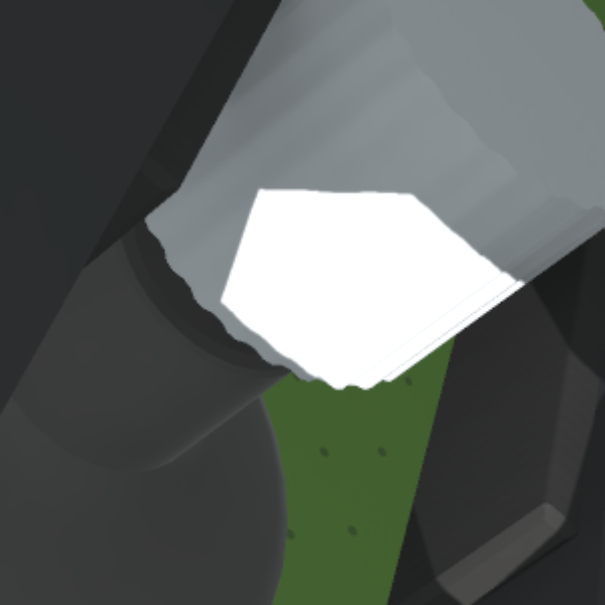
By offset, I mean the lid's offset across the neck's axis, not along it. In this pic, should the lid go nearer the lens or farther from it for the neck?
Farther
